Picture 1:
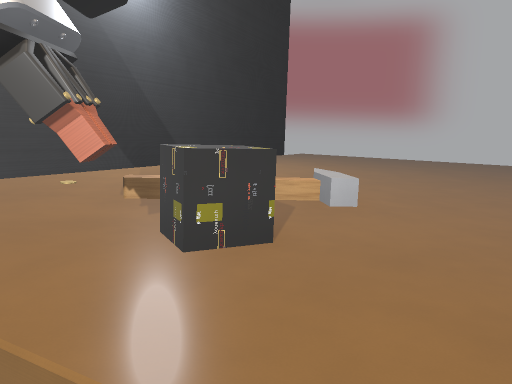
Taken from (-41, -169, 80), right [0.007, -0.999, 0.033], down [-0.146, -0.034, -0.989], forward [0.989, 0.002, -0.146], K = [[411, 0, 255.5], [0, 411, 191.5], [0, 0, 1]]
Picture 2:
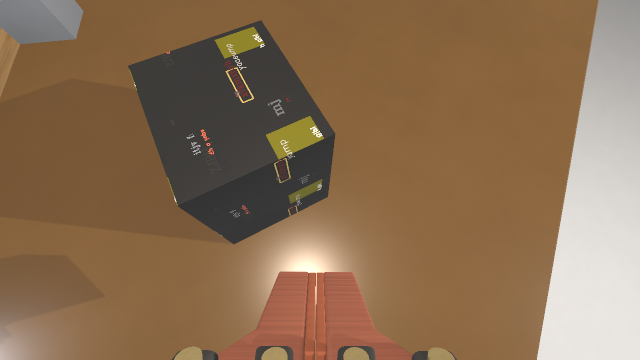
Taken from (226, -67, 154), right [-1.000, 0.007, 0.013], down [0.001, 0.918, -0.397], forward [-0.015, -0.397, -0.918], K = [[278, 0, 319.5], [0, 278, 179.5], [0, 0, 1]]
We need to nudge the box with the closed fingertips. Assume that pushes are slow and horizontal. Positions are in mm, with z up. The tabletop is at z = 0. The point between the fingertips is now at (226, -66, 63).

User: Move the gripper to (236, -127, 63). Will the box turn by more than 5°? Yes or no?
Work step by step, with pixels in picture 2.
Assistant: The push goes from (315, 301) to (290, 131).
In picture 2, it goes mostly up.
The center of mass is at (246, 143). Projected to the push's height, it's at (229, 106).
The push's line passes right of the center of mass.
Pushing up, right of the center of mass, turns it counterclockwise.
Answer: Yes

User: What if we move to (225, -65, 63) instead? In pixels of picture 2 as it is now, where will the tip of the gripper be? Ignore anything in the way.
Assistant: (321, 307)
